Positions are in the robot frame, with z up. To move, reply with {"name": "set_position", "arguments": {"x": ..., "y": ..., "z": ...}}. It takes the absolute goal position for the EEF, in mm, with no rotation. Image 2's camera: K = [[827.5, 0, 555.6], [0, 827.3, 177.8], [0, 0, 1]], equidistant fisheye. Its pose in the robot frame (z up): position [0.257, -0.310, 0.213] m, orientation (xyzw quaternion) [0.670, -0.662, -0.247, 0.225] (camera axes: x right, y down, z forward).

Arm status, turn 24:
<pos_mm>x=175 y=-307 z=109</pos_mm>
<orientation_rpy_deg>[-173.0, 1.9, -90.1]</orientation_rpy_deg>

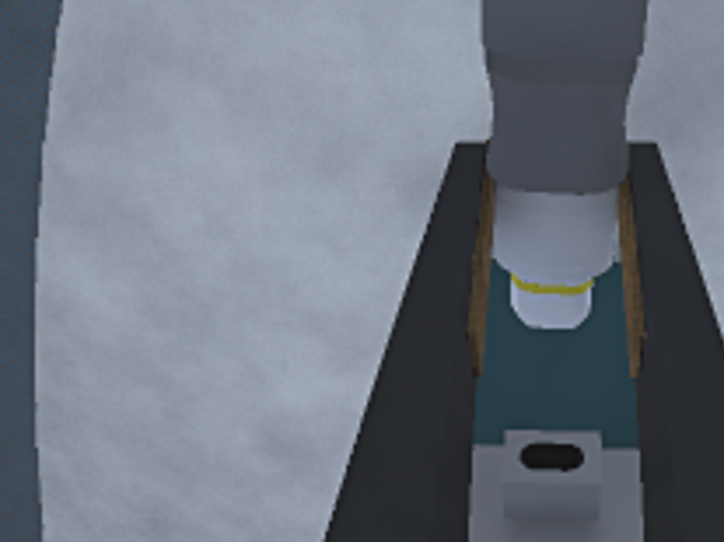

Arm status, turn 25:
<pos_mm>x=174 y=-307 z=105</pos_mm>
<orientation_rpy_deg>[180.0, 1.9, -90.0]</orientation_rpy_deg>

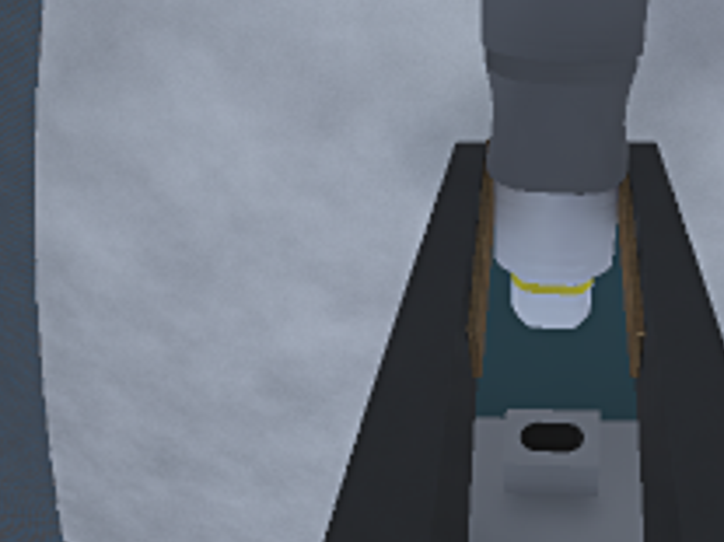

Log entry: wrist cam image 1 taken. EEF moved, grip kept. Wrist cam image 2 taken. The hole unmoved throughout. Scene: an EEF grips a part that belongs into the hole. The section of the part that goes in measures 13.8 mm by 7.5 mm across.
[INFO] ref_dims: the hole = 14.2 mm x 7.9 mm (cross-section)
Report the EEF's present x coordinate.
174 mm
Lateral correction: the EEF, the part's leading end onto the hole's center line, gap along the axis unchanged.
{"name": "set_position", "arguments": {"x": 174, "y": -307, "z": 103}}
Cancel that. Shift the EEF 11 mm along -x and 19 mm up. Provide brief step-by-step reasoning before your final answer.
Now at x=174 y=-307 z=105
Move by x=-11 y=0 z=19
x: 174 - 11 = 163
y: -307 + 0 = -307
z: 105 + 19 = 124
Answer: {"name": "set_position", "arguments": {"x": 163, "y": -307, "z": 124}}
